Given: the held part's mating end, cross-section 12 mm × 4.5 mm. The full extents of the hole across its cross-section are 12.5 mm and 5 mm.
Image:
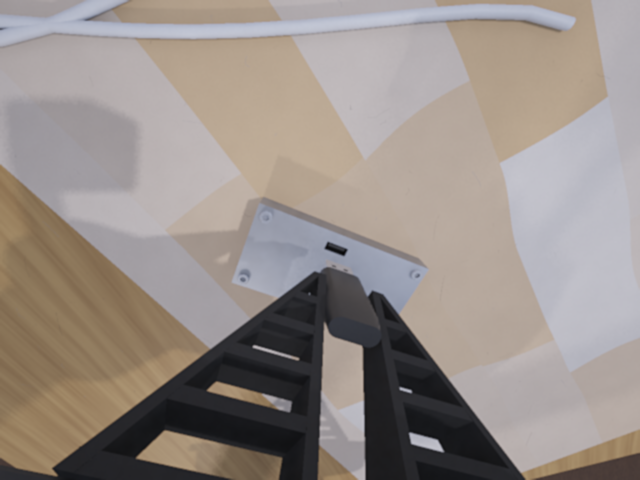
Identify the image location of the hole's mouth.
[336, 249]

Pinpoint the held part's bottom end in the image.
[336, 267]

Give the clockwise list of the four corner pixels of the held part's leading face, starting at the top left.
[325, 258], [351, 267], [347, 276], [321, 268]

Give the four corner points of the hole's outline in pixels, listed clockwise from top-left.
[327, 241], [348, 249], [344, 256], [323, 249]

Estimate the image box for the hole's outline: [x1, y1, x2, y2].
[323, 241, 348, 256]

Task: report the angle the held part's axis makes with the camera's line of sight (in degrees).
22°

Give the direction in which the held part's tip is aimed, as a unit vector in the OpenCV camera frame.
[-0.03, -0.27, 0.96]

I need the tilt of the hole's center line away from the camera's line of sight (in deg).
25°

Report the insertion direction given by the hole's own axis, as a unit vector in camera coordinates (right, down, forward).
[-0.03, -0.39, 0.92]

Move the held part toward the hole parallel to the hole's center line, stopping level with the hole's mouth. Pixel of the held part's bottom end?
[330, 241]

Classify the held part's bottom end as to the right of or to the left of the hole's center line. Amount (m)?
Left, 0.0019 m

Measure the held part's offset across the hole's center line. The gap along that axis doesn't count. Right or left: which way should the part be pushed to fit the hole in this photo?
It should be pushed to the right.

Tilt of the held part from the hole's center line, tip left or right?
Left

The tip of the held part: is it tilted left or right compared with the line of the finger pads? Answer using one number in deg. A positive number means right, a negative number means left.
0

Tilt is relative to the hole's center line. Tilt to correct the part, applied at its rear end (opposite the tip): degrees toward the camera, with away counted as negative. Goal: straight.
-7°

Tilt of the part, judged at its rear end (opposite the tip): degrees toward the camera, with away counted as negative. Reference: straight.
7°

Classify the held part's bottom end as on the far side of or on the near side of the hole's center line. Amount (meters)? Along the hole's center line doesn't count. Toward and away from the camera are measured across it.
Near side, 0.0054 m

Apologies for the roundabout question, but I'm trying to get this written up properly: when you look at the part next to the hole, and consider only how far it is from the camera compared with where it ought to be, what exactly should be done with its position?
Move it farther from the camera
